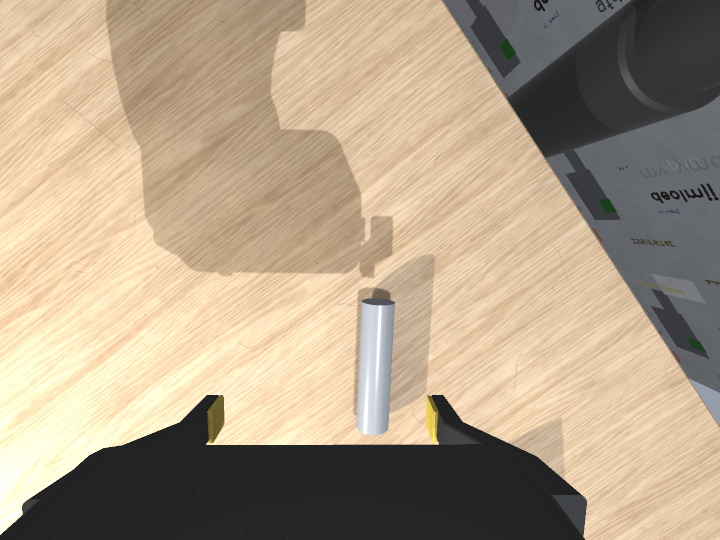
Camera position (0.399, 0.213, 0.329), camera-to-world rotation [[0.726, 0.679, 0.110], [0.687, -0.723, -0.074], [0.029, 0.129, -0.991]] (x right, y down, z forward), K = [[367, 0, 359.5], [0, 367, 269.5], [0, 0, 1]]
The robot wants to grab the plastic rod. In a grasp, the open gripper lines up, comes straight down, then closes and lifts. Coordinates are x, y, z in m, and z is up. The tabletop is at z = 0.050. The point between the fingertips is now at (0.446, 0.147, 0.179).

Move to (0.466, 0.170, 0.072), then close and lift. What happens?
It slips out of the fingers as they lift.
